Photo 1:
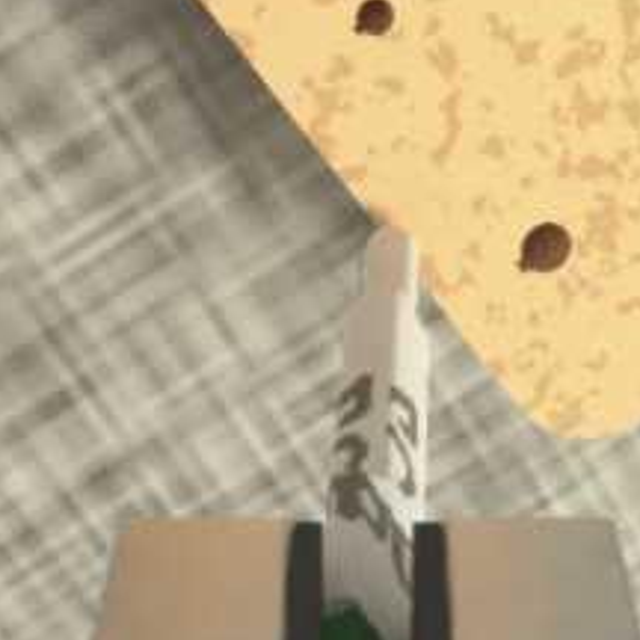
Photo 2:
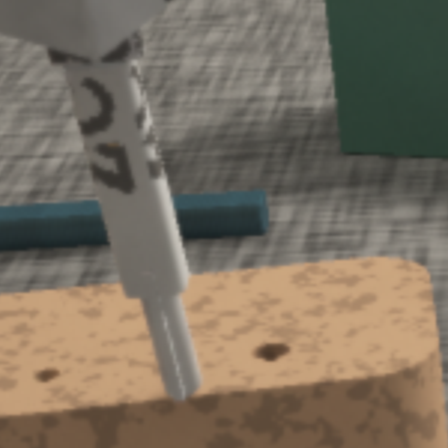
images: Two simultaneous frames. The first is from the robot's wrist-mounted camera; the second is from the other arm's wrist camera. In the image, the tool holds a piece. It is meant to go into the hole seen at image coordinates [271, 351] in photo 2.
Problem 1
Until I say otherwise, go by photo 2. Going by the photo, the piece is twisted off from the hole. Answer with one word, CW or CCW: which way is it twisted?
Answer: CW
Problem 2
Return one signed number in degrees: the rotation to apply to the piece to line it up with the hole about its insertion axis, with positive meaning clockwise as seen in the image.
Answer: -7
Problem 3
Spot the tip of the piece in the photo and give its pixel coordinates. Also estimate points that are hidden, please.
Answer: (183, 385)
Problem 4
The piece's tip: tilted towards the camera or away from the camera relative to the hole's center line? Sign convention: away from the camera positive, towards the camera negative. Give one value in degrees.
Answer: 15
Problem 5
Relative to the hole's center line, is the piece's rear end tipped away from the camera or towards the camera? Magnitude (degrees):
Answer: 15° towards
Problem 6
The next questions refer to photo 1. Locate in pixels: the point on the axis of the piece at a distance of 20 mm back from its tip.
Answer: (384, 385)
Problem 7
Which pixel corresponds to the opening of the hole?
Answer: (546, 247)
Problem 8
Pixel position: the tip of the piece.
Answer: (392, 248)
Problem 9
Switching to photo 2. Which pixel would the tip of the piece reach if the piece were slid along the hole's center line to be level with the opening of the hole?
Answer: (184, 397)
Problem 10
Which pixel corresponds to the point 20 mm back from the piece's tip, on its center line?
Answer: (138, 212)
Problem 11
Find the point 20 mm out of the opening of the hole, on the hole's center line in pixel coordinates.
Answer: (246, 156)
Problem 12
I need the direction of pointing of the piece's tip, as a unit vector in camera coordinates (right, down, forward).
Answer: [0.08, 0.80, 0.59]
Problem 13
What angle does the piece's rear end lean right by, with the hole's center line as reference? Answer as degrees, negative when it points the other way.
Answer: -5
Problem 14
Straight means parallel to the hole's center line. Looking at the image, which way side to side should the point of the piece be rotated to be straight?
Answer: Left
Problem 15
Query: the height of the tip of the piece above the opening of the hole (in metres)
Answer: 0.0012
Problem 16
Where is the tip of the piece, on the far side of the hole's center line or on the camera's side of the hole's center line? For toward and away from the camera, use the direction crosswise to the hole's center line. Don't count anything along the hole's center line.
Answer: camera's side
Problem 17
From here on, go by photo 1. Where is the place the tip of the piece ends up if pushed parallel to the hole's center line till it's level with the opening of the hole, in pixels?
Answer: (388, 242)
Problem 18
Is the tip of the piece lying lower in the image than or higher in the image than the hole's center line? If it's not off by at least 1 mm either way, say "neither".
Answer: higher
